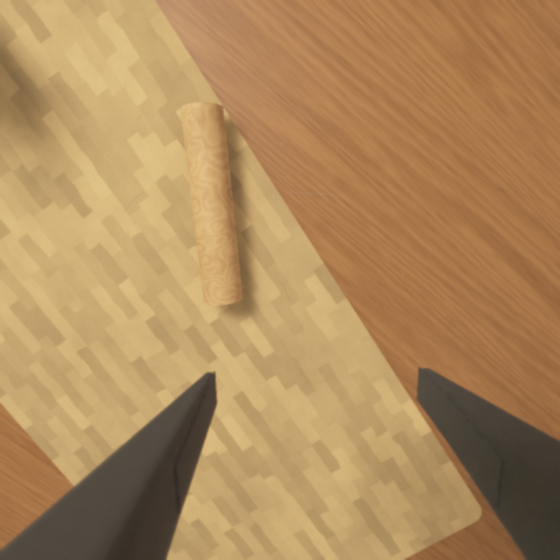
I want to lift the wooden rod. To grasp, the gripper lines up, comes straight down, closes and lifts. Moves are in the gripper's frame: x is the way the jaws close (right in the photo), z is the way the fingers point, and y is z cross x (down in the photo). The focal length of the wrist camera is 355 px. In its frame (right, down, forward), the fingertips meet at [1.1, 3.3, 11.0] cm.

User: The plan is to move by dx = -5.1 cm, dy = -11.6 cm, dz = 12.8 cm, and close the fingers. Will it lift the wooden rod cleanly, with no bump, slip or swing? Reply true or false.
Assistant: true
